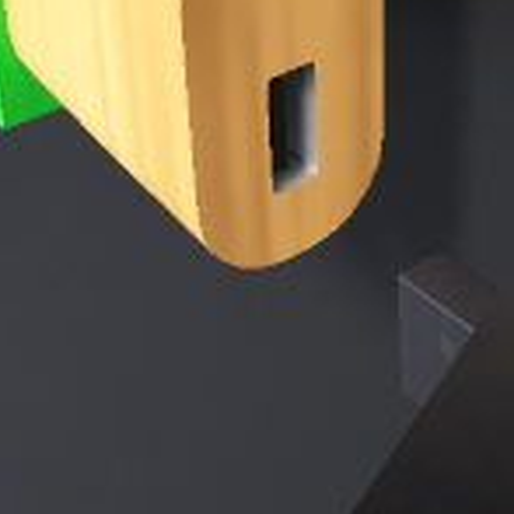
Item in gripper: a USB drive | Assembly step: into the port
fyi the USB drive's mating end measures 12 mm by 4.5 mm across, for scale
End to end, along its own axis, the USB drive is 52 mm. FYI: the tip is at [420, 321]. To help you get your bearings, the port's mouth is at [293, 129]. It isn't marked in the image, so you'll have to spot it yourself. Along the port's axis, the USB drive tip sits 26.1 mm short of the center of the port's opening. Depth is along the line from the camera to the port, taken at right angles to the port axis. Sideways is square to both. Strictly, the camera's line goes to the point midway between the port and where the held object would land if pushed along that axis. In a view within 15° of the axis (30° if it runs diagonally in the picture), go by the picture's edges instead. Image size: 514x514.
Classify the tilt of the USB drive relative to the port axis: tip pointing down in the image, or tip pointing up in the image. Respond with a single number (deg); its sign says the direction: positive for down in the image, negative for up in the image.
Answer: 2
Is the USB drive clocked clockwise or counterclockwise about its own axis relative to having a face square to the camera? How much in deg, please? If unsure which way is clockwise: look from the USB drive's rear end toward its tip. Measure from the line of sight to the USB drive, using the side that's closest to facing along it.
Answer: clockwise, 35°
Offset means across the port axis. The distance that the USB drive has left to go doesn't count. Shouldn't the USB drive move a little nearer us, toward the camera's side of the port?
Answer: No
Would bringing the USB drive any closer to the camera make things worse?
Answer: Yes
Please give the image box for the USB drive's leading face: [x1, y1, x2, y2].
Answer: [395, 248, 444, 391]
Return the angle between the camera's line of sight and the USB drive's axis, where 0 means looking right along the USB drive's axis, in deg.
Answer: 55°
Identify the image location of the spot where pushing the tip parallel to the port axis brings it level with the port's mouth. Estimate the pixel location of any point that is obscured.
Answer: [226, 154]
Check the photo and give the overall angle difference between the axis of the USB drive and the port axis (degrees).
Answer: 2°
